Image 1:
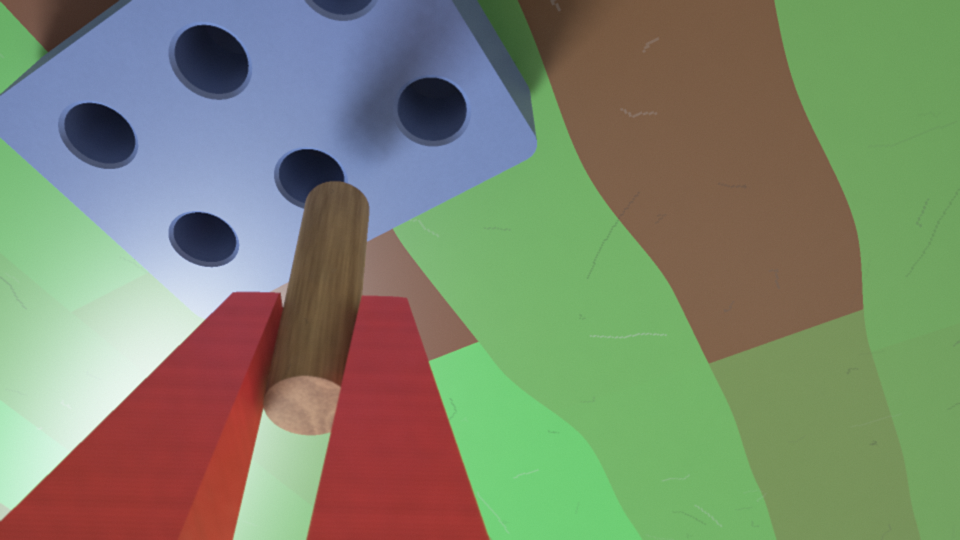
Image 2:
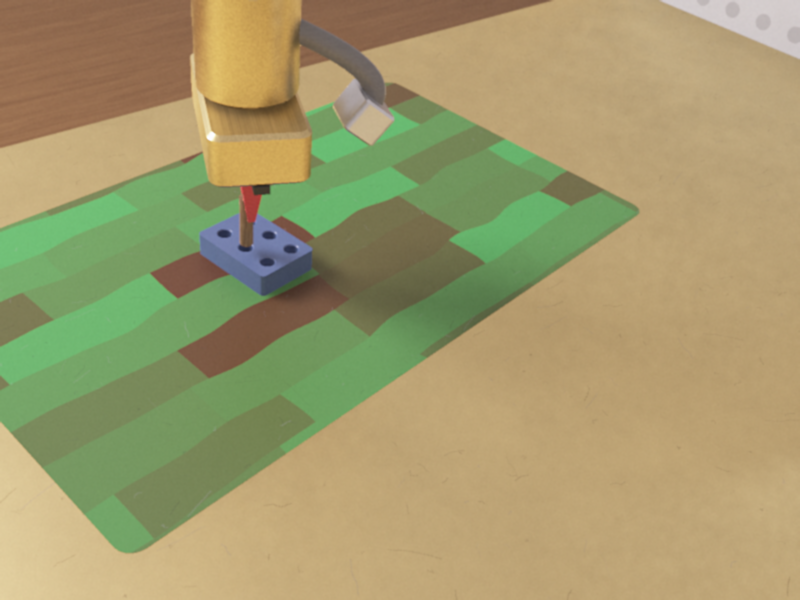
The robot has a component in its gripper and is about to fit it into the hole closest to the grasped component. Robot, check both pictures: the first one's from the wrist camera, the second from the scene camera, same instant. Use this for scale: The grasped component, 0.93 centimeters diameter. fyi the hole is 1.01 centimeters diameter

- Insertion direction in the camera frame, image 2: [-0.09, 0.77, 0.63]
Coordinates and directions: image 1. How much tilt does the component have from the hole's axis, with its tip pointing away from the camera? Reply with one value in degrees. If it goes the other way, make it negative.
+1
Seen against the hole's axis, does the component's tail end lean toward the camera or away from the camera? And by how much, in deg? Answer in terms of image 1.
Toward, 1 degree
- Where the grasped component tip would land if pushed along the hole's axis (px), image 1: (344,180)
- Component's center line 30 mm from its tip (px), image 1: (315,353)
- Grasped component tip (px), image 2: (246,242)
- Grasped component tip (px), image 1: (337,208)
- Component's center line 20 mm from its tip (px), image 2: (246,219)
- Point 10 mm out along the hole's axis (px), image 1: (299,216)
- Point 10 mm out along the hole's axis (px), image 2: (245,235)
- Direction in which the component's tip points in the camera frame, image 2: [-0.11, 0.73, 0.67]
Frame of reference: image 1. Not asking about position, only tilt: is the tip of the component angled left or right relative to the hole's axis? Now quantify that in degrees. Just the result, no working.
Left, 3 degrees
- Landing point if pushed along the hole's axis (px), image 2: (246,251)
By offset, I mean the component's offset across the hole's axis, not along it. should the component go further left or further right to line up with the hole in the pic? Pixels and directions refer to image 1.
further left
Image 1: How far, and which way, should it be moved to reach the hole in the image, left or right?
4.9 mm left
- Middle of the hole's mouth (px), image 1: (311,179)
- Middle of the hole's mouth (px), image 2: (245,247)
